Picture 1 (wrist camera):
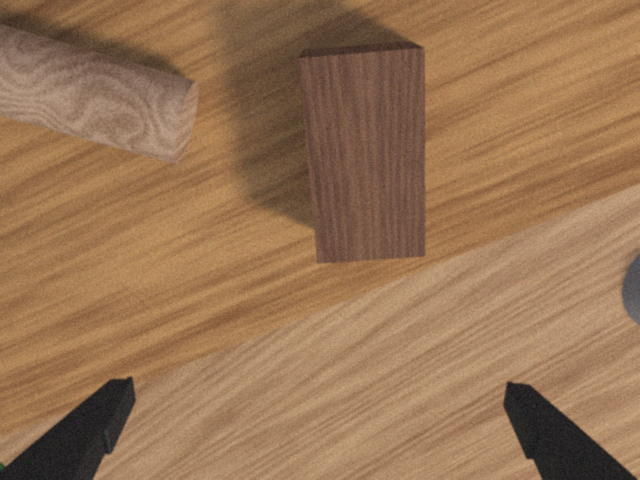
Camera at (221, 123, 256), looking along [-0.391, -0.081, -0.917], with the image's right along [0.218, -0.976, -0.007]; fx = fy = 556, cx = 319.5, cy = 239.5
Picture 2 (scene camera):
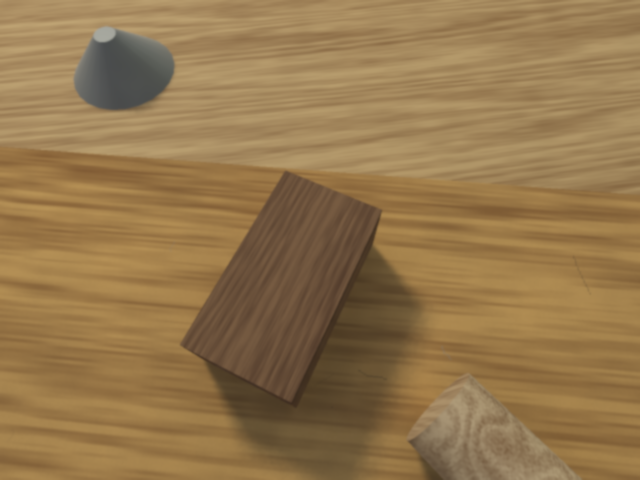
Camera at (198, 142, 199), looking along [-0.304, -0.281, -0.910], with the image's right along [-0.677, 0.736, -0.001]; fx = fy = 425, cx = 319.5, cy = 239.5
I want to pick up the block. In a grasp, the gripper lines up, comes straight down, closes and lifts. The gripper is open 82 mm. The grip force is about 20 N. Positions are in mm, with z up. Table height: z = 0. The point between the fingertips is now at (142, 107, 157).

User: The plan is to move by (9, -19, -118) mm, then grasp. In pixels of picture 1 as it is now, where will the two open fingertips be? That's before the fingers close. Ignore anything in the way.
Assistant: (271, 195) and (470, 197)

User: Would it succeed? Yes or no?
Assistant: No

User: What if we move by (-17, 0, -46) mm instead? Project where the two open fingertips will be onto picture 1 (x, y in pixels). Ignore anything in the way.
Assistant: (176, 336) and (440, 340)

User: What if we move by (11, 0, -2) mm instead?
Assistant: (142, 341) and (519, 346)

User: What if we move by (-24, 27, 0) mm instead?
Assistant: (12, 448) and (361, 452)

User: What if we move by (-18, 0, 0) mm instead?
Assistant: (127, 450) and (477, 454)

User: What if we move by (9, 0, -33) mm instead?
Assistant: (175, 285) and (479, 289)

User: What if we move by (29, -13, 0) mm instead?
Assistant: (213, 287) and (616, 292)

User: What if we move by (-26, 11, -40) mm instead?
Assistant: (131, 365) and (401, 368)
